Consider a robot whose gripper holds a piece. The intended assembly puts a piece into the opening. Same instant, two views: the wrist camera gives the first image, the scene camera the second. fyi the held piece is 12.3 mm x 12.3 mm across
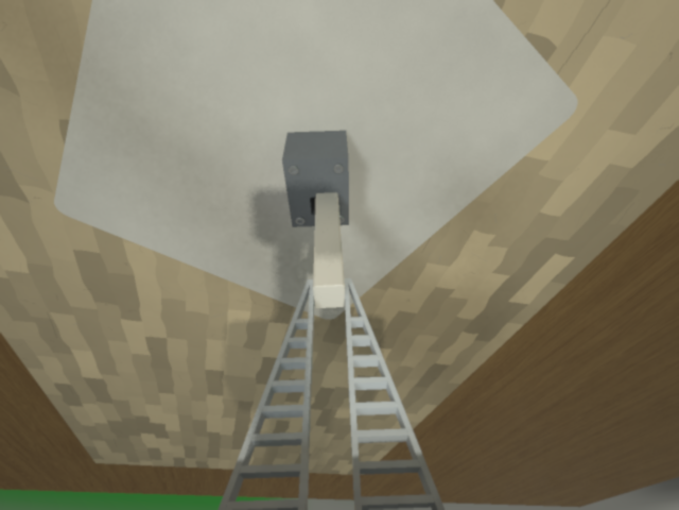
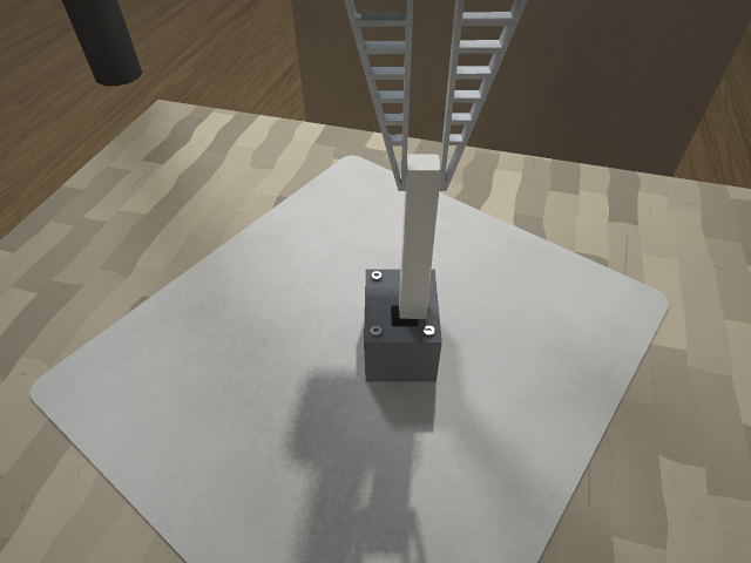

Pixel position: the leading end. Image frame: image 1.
(327, 202)
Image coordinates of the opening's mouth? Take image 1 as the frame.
(321, 206)
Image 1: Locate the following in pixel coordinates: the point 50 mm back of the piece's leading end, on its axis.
(328, 256)
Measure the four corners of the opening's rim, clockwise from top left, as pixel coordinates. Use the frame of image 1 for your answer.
(309, 197), (331, 196), (332, 214), (311, 215)
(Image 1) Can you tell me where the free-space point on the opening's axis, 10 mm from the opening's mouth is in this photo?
(321, 216)
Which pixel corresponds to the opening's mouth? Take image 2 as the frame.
(404, 315)
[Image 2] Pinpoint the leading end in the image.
(412, 309)
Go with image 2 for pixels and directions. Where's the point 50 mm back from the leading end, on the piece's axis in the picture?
(419, 221)
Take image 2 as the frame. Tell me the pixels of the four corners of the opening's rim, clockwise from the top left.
(390, 305), (417, 305), (418, 326), (391, 326)
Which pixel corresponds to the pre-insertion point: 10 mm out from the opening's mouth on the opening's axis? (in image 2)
(405, 301)
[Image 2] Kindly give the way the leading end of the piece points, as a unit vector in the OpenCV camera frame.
[-0.01, 0.75, 0.67]
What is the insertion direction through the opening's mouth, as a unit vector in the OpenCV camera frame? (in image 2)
[0.01, 0.67, 0.74]
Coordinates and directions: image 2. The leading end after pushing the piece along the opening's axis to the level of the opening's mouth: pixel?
(412, 310)
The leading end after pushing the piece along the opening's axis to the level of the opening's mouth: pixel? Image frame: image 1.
(327, 201)
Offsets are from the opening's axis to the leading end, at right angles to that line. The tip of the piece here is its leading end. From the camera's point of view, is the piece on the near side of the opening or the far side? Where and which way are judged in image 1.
The near side.
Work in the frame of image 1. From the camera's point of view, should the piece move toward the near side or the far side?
Toward the far side.
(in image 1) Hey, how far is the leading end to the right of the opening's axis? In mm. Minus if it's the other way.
3
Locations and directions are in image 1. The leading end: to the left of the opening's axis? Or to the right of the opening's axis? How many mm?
Right, 3 mm
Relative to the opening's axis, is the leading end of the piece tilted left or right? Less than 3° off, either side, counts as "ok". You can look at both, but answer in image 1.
ok
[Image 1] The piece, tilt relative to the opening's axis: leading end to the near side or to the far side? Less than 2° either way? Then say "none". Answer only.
Far side
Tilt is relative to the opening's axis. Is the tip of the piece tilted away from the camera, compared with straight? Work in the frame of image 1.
Yes
